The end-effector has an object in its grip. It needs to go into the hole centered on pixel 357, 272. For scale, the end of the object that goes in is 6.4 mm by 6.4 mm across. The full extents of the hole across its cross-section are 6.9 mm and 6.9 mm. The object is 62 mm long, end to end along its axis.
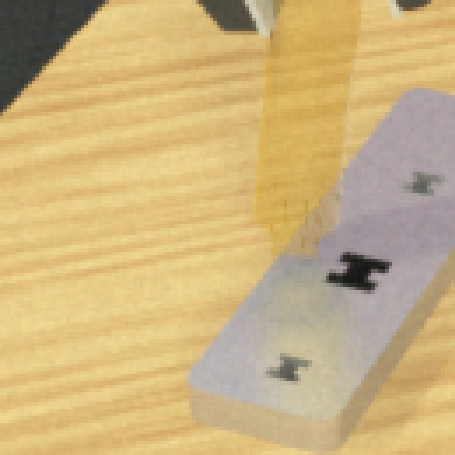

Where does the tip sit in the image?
(292, 242)
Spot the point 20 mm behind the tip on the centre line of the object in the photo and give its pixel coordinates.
(304, 128)
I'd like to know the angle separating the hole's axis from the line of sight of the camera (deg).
52
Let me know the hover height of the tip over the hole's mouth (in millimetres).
3
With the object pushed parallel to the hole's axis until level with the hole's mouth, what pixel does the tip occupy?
(293, 258)
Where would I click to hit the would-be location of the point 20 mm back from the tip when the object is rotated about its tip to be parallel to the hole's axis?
(285, 124)
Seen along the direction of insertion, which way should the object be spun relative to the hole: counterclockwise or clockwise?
It should be spun clockwise.
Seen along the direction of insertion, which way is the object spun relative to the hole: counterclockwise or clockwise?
It's spun counterclockwise.
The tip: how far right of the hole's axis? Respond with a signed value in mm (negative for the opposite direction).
-9
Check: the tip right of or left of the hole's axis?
left
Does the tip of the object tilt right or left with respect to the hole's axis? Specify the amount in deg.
7° left
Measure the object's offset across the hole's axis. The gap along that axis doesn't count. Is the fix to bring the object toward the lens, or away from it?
Toward the lens, 4 mm.
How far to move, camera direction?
4 mm toward the camera.
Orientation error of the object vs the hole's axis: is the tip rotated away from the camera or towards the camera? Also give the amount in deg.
3° away
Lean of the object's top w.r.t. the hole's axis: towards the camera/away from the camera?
towards
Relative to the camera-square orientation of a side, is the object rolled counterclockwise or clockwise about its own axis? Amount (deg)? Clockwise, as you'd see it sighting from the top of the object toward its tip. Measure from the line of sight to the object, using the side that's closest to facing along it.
Hard to tell from this view: somewhere between 15° clockwise and 15° counterclockwise. I'd look again from closer, or from another side.
